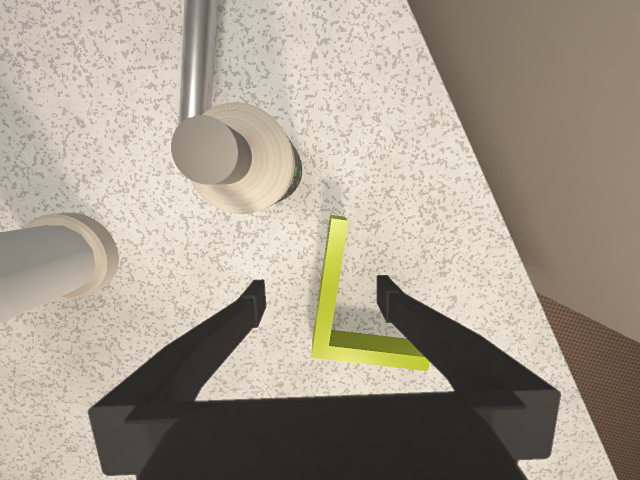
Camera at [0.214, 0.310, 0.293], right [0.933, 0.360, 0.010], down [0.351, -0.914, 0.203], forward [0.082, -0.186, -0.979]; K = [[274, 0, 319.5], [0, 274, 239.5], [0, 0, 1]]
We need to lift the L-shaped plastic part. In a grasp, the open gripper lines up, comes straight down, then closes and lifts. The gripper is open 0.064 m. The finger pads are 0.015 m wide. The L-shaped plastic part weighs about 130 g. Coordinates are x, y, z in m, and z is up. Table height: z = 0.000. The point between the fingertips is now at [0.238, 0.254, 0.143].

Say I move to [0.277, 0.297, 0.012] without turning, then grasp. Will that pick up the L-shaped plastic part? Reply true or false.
false
